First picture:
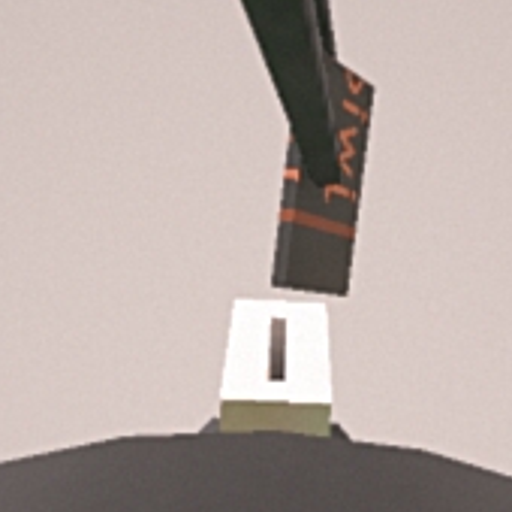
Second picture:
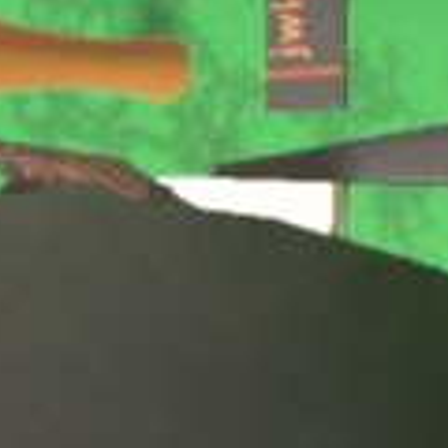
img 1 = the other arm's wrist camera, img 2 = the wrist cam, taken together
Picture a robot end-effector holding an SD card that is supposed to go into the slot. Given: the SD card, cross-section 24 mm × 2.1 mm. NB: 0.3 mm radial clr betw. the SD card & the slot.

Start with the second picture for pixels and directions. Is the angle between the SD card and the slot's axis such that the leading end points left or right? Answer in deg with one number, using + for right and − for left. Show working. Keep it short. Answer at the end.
Leading end at (180, 202)
30 mm back along its center line: (38, 186)
If it were straight, that would be at (114, 209)
The difference has a component of 81.8 px left
At about 8.01 px/mm, that's 81.8 / 8.01 = 10.2 mm
Its tail end leans asin(10.2 / 30) = 20° that way, so its leading end points right
Answer: 20
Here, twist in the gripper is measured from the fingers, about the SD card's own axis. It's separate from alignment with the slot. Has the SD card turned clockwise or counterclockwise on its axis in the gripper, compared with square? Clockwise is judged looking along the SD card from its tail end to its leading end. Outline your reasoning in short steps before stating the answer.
Across its leading end, its midline runs from (176, 209) to (183, 195)
Square in the fingers, that would run from (179, 209) to (180, 194)
So it's rolled about 26° clockwise
Answer: clockwise
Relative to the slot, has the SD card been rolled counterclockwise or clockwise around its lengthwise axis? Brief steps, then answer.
Across its leading end, its midline runs from (176, 209) to (183, 195)
Matched to the slot, that would run from (179, 209) to (180, 194)
So it's rolled about 26° clockwise
Answer: clockwise
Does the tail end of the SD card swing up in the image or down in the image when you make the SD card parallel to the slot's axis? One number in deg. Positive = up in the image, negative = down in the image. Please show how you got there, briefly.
Leading end at (180, 202)
30 mm back along its center line: (38, 186)
If it were straight, that would be at (114, 209)
The difference has a component of 22.1 px up in the image
At about 8.47 px/mm, that's 22.1 / 8.47 = 2.6 mm
Its tail end leans asin(2.6 / 30) = 5° that way, so its leading end points down in the image
Answer: -5
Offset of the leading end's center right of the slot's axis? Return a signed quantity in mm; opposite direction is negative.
-1.2
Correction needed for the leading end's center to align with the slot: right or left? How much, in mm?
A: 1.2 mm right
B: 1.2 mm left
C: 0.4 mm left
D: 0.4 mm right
A
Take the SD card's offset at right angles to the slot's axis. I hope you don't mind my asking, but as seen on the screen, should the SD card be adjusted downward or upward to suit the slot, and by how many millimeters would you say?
Downward, 4.5 mm
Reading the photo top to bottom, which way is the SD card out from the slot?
Toward the top
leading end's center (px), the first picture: (311, 292)
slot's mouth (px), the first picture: (278, 345)
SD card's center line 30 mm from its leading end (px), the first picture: (338, 80)
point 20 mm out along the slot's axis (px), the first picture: (284, 212)
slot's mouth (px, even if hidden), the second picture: (202, 232)
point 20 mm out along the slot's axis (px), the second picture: (165, 239)
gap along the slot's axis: 8.0 mm
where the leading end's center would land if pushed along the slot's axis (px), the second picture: (194, 200)
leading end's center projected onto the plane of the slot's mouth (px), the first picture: (308, 343)
